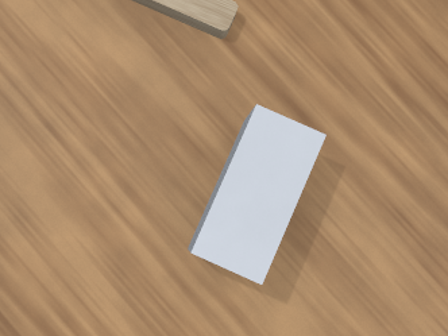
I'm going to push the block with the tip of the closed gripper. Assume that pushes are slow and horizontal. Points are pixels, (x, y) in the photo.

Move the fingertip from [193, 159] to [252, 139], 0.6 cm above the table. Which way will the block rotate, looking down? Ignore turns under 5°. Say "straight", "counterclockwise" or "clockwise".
clockwise
